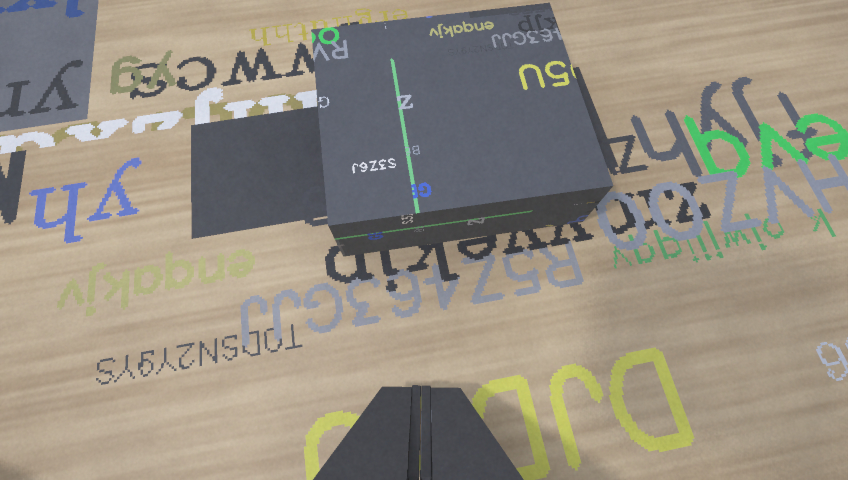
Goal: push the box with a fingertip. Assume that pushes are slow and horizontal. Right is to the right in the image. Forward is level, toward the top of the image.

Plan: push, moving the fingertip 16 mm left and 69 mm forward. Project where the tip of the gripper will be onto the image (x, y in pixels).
(371, 170)

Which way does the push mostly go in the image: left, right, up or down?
up

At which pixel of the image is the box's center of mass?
(448, 127)

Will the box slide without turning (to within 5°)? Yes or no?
No
